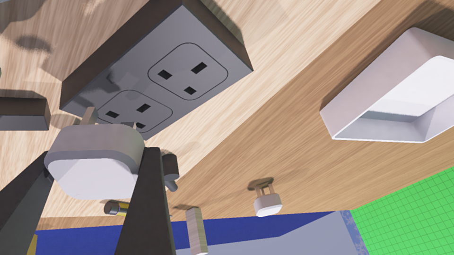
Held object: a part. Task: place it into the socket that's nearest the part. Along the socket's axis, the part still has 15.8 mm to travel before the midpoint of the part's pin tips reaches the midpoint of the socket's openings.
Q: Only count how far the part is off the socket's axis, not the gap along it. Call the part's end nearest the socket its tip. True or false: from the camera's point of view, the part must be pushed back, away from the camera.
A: True

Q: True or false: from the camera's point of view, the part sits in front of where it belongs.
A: True

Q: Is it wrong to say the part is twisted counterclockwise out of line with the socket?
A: Yes

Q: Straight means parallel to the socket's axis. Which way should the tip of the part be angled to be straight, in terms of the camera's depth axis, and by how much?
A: Toward the camera, 11.3°

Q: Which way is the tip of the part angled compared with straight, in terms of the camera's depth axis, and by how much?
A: Away from the camera, 11.3°

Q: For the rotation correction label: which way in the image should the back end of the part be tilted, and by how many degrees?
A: Right, 13.6°
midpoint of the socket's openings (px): (135, 113)
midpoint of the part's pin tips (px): (116, 124)
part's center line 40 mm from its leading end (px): (96, 179)
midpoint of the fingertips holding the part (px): (104, 151)
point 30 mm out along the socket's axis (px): (138, 152)
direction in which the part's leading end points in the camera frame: [-0.04, -0.70, 0.72]
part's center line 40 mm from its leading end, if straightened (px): (117, 186)
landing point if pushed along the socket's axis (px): (115, 103)
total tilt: 17.6°
